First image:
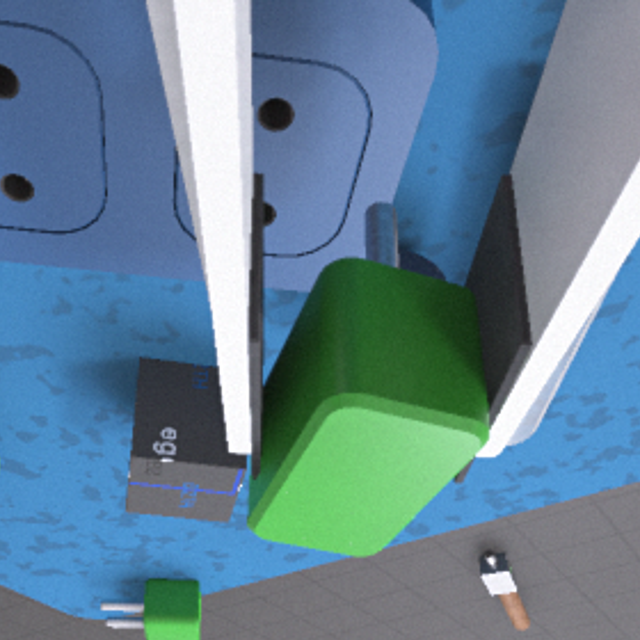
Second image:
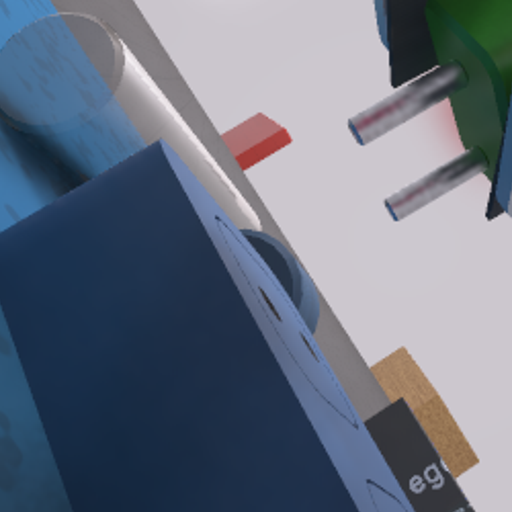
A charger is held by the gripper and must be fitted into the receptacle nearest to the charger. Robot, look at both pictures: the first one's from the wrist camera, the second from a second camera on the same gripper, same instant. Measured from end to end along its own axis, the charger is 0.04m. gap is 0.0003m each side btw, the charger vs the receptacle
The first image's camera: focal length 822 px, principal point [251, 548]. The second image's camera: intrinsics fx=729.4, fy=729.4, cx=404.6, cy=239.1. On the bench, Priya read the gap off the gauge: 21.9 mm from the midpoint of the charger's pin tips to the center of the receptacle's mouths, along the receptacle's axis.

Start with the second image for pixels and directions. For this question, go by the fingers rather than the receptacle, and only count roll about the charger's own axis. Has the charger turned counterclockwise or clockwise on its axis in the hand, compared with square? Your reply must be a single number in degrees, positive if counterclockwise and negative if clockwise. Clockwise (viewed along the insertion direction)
-17
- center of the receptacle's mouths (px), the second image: [291, 327]
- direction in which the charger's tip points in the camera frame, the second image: [-0.86, 0.51, -0.08]
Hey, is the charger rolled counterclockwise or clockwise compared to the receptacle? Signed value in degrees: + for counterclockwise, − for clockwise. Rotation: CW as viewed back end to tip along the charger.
-10
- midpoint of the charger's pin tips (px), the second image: [372, 175]
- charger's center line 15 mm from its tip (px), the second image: [456, 126]
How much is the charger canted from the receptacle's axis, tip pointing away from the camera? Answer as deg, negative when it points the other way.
2
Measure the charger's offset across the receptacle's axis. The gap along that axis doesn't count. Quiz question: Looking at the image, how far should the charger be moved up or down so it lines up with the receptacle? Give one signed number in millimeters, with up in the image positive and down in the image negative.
-12.7 mm
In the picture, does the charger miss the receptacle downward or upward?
It misses upward in the picture.
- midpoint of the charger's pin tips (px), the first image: [353, 261]
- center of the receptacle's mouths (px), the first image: [267, 168]
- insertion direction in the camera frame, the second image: [-0.84, 0.53, -0.11]
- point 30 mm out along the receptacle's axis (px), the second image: [465, 217]
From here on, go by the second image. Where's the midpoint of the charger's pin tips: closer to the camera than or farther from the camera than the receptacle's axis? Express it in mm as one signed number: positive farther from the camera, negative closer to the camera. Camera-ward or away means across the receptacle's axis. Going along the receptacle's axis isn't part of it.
3.4
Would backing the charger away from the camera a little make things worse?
Yes
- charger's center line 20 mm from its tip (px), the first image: [354, 367]
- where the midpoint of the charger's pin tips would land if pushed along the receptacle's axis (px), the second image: [246, 252]
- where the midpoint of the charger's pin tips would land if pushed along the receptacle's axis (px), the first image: [348, 160]
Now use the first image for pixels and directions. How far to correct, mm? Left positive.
13.1 mm
